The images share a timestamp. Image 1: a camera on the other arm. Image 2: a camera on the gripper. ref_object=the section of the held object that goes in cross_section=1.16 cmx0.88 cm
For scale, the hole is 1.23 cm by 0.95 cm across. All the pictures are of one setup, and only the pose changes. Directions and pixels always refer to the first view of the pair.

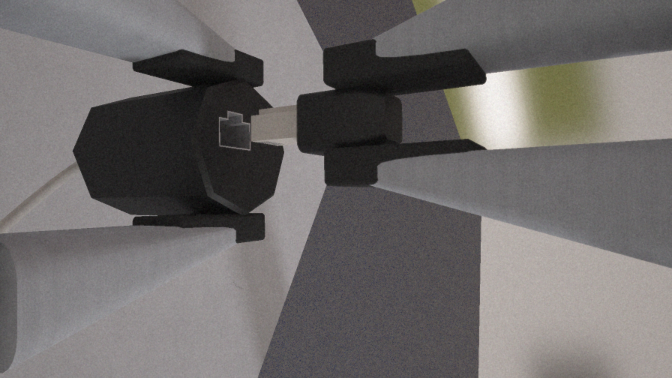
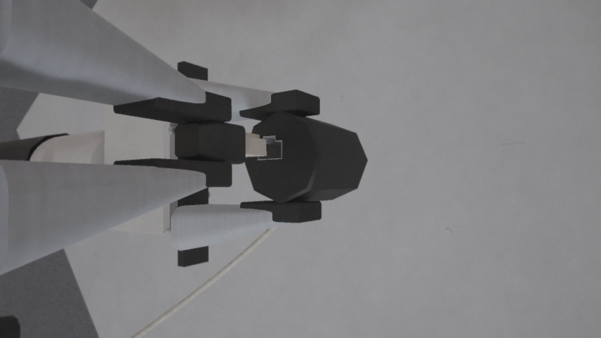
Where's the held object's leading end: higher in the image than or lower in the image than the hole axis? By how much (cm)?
0.00 cm

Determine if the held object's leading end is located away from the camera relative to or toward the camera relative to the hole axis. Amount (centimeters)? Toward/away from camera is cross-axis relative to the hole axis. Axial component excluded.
0.00 cm

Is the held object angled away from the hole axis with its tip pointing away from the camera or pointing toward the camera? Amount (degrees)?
0°
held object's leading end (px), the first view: [264, 131]
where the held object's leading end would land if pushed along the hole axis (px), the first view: [235, 134]
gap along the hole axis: 1.02 cm

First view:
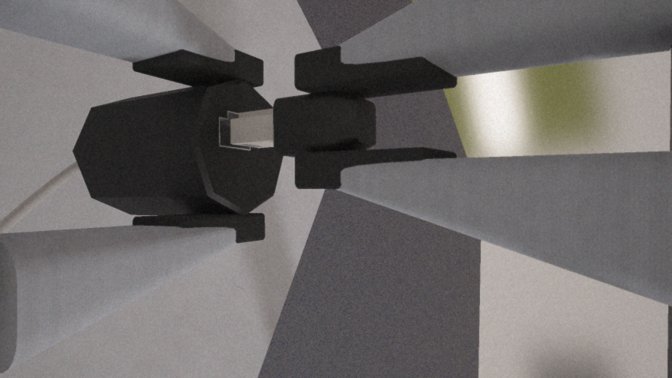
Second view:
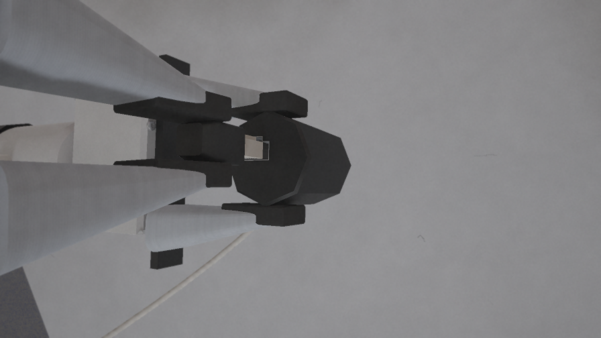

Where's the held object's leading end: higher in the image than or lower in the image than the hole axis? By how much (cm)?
lower, 0.02 cm

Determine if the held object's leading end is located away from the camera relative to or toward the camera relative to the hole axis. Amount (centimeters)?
toward, 0.02 cm

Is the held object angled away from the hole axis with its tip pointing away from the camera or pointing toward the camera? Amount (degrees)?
0°
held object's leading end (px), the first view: [244, 134]
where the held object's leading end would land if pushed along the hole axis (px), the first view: [234, 135]
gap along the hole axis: 0.34 cm

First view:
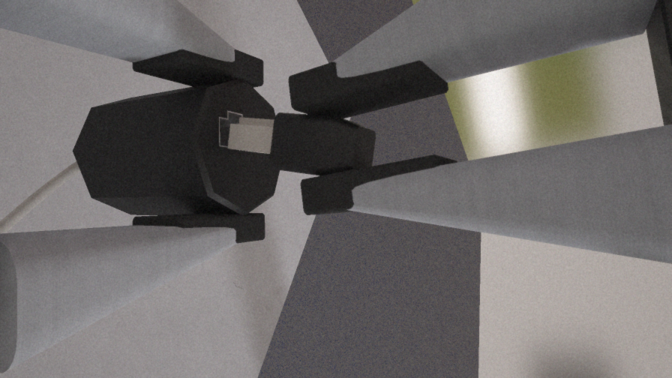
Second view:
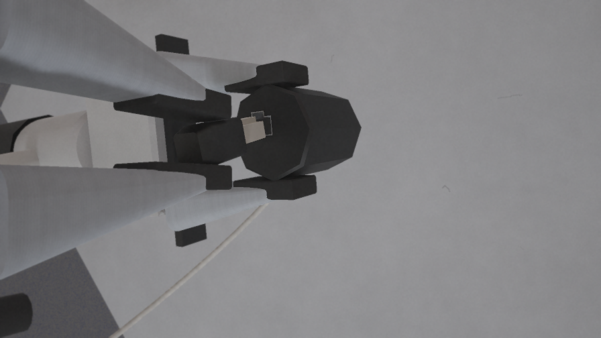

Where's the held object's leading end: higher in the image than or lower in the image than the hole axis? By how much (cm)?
lower, 0.13 cm

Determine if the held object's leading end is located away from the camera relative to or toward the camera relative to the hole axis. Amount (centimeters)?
toward, 0.09 cm
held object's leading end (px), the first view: [242, 138]
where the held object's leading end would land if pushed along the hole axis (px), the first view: [233, 139]
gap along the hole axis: 0.33 cm

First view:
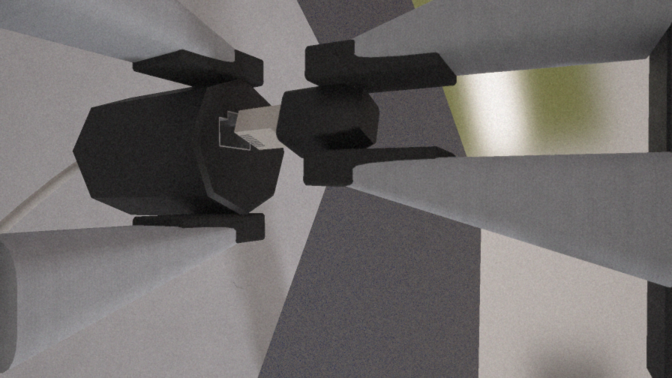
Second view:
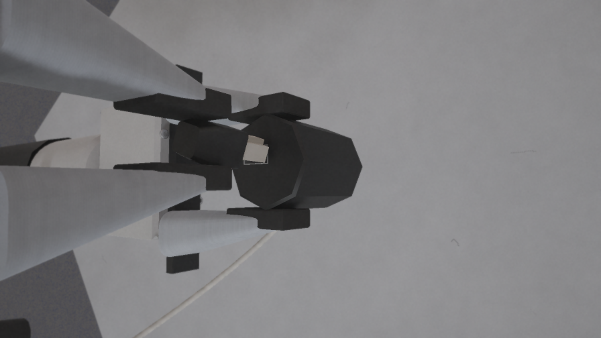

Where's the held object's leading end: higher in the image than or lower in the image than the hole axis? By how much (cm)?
higher, 0.06 cm

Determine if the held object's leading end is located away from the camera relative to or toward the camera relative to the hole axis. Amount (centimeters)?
away, 0.28 cm

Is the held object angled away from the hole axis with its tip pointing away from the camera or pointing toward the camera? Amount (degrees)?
toward, 1°
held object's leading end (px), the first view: [248, 130]
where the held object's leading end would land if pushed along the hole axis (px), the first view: [241, 131]
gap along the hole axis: 0.26 cm
